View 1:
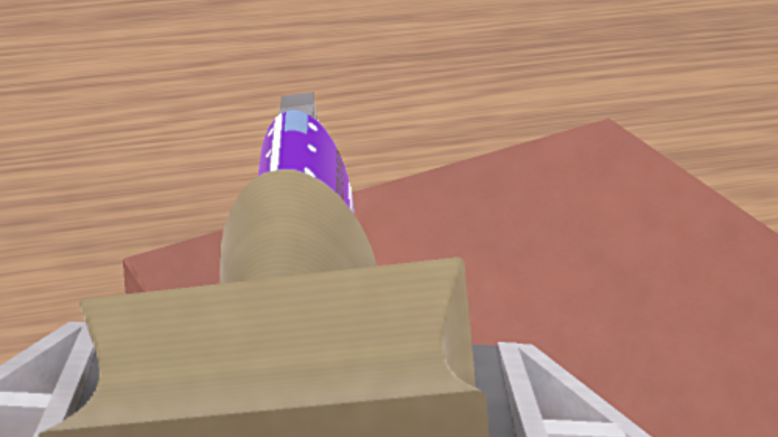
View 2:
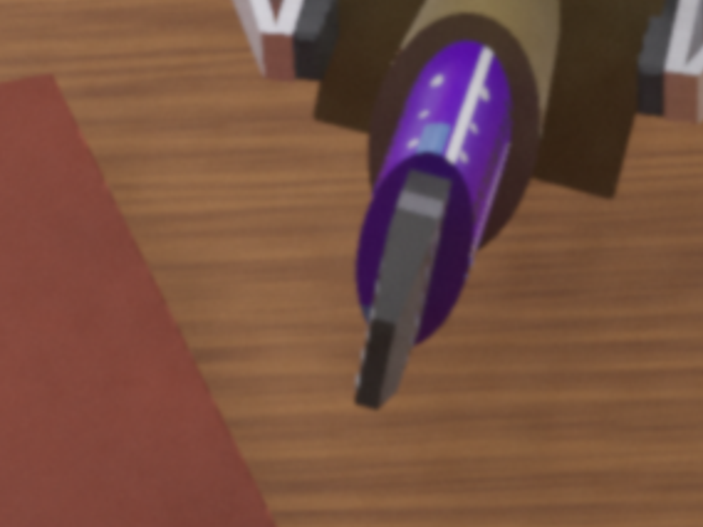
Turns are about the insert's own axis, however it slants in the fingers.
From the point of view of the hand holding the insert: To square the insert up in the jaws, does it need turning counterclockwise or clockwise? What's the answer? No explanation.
Clockwise
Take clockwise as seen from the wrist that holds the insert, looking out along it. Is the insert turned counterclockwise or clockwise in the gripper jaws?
Counterclockwise
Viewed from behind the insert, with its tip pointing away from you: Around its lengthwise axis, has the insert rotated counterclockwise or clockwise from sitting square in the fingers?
Counterclockwise
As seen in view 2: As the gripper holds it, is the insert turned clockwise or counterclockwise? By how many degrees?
Clockwise, 11°
